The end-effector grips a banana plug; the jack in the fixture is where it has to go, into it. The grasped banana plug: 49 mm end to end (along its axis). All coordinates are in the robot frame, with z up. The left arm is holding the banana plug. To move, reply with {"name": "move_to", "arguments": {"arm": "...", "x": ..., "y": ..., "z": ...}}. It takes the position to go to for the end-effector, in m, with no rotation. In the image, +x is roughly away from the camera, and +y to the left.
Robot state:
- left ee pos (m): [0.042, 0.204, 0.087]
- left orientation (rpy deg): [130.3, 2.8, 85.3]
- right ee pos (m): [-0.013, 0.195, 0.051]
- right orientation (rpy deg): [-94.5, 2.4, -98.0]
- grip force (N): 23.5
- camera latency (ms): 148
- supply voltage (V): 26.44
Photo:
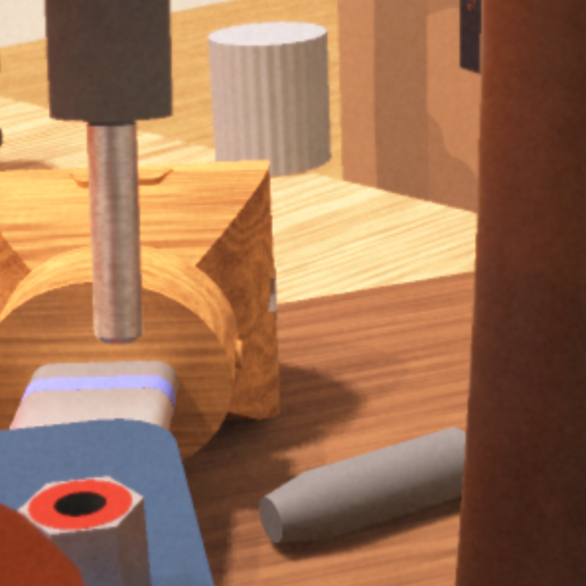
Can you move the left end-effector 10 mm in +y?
{"name": "move_to", "arguments": {"arm": "left", "x": 0.042, "y": 0.214, "z": 0.087}}
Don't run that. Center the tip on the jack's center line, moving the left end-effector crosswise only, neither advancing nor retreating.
{"name": "move_to", "arguments": {"arm": "left", "x": 0.042, "y": 0.209, "z": 0.087}}
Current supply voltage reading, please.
26.44 V
